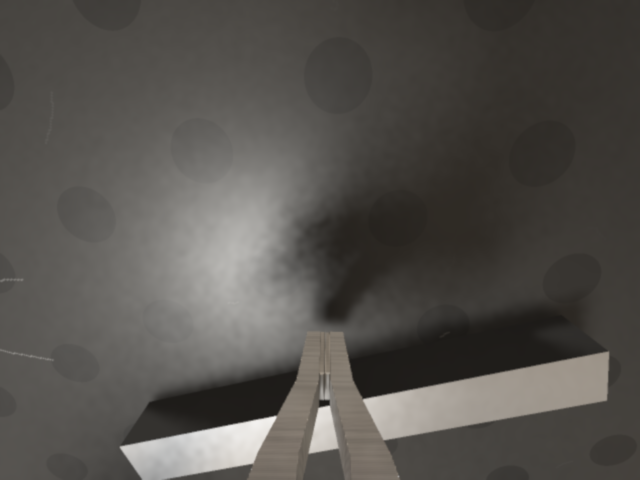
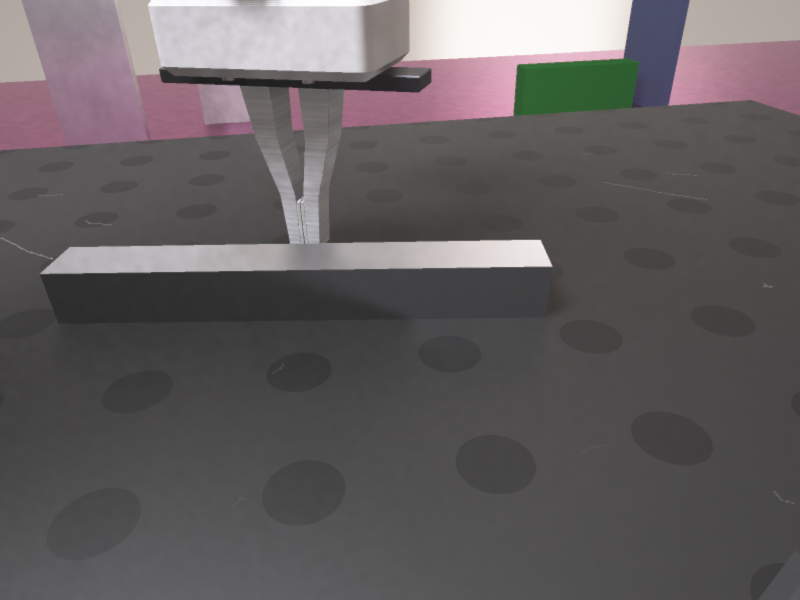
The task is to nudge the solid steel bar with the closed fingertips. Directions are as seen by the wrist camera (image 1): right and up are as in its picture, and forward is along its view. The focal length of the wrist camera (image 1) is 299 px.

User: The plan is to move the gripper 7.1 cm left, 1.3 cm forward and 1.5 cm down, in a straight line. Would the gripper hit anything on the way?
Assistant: No

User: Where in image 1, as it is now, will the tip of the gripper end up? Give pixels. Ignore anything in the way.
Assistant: [171, 366]
